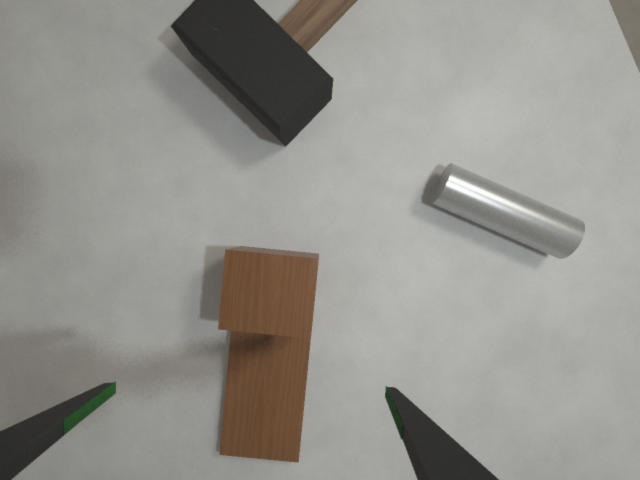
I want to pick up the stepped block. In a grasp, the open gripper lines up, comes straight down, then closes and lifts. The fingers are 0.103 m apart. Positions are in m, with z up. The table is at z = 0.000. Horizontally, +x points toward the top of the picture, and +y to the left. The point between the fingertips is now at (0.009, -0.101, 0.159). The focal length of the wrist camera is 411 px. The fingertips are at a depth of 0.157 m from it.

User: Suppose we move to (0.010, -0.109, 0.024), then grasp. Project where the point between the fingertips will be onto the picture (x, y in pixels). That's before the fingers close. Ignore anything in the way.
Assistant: (294, 314)

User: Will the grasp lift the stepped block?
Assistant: Yes.

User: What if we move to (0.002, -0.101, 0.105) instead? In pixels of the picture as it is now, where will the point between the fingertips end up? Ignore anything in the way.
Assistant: (268, 361)

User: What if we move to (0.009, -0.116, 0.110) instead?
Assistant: (298, 351)

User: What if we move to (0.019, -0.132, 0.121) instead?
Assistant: (329, 336)
